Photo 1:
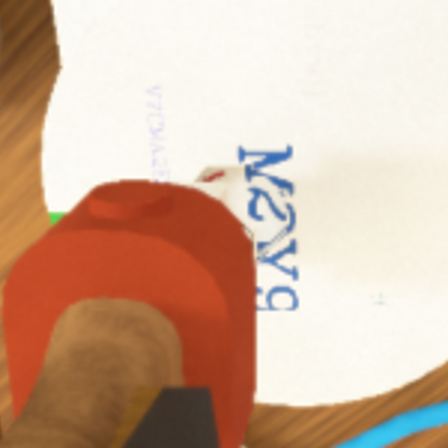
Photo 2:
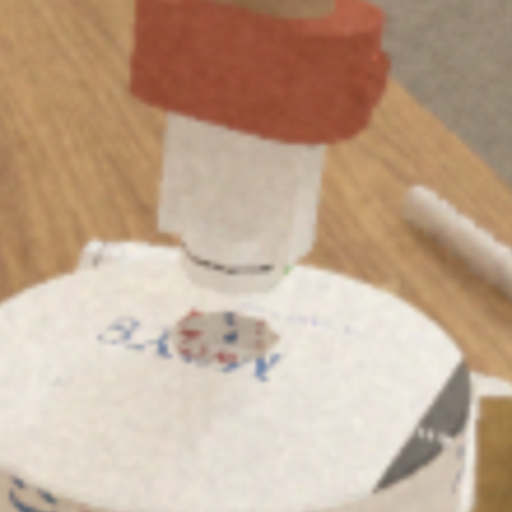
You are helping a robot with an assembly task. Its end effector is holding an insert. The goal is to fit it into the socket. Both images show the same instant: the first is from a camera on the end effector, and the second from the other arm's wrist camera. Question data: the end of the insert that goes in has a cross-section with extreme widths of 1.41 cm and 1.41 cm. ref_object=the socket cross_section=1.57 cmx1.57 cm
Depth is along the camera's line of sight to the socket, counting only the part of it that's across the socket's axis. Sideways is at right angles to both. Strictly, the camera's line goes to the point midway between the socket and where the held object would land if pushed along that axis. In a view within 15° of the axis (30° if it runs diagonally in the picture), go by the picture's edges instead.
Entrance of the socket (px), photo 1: (233, 215)
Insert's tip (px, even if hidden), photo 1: (207, 240)
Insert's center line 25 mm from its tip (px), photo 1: (163, 316)
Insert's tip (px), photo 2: (231, 273)
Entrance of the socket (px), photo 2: (222, 336)
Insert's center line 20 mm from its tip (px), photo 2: (245, 147)
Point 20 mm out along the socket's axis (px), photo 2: (228, 213)
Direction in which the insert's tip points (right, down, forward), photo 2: [-0.15, 0.92, 0.37]
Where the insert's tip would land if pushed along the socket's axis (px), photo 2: (228, 330)
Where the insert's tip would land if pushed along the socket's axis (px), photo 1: (218, 215)
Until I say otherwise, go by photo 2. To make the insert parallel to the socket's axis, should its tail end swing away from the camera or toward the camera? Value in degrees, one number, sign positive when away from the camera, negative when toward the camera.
0
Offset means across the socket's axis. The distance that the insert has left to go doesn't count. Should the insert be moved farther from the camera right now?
No
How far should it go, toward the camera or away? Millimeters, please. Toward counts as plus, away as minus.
+2.1 mm
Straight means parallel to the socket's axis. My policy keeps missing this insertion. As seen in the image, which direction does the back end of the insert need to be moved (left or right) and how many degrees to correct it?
Left, 3 degrees
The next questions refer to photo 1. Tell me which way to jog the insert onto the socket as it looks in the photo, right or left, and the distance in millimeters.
Right, 2.0 millimeters
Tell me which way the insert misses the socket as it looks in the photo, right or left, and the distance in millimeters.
Left, 2.0 millimeters
